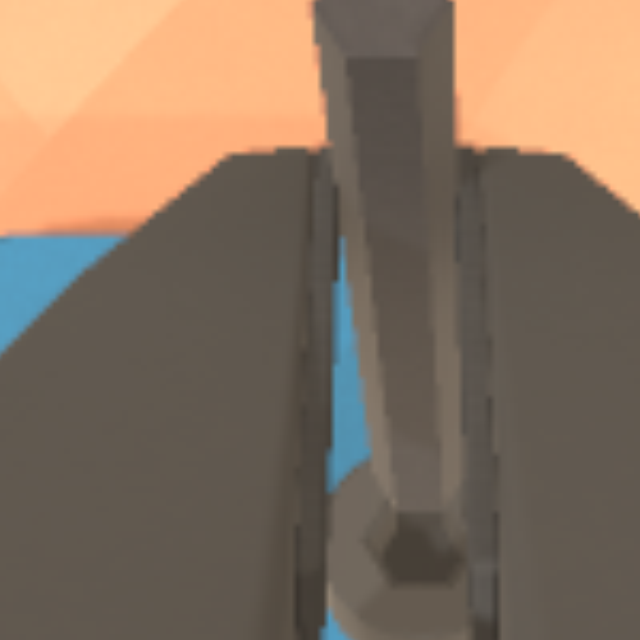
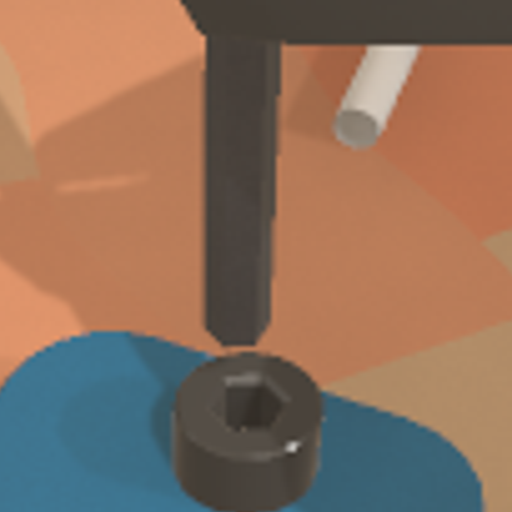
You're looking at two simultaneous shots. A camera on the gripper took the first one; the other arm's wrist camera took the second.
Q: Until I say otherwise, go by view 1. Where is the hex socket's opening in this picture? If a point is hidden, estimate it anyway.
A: (421, 538)

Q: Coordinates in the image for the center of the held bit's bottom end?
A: (420, 473)

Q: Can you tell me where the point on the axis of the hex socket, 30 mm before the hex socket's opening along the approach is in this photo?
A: (426, 389)

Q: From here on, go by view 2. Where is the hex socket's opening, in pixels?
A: (248, 402)

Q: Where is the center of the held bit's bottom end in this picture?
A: (236, 328)

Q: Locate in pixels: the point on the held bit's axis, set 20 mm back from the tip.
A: (240, 165)

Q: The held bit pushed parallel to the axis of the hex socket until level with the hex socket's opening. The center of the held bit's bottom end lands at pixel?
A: (232, 398)

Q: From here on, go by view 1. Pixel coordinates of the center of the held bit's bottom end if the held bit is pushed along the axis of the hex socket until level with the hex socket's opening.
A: (419, 516)

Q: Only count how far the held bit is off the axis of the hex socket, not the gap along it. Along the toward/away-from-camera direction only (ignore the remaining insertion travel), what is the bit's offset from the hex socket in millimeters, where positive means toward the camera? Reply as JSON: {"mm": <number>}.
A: {"mm": -1.6}

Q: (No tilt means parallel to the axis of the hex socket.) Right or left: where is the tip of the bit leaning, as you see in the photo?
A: right

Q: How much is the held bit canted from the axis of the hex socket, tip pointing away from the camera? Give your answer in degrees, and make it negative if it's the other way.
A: -0.6

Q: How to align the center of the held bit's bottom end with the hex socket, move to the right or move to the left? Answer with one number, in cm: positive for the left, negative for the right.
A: -0.02

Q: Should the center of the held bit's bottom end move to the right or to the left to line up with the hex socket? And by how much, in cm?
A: 0.02 cm right

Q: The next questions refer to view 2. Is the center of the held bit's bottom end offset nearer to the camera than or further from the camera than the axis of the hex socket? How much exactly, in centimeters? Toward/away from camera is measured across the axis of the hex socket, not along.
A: 0.05 cm further
